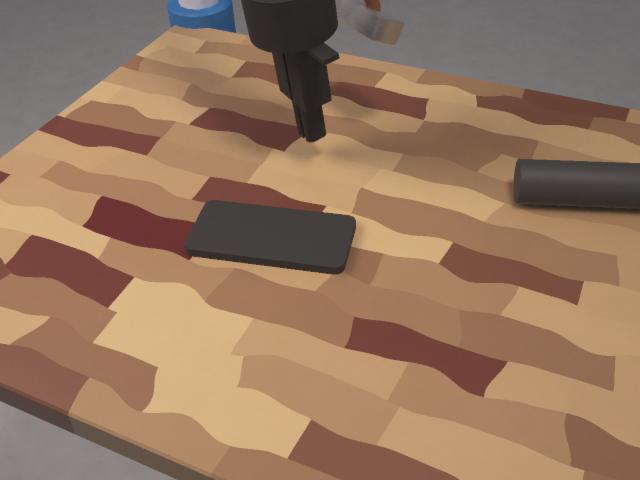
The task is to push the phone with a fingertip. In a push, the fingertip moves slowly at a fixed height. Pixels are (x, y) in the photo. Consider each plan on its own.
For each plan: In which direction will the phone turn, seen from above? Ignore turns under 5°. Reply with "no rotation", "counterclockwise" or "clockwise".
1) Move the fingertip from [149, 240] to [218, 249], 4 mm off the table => counterclockwise
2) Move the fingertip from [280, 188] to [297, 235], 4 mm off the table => clockwise
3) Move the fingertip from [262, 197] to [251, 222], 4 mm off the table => counterclockwise
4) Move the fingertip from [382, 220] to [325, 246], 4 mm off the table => clockwise
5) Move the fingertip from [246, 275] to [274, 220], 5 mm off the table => clockwise
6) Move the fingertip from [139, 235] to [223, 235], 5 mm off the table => no rotation
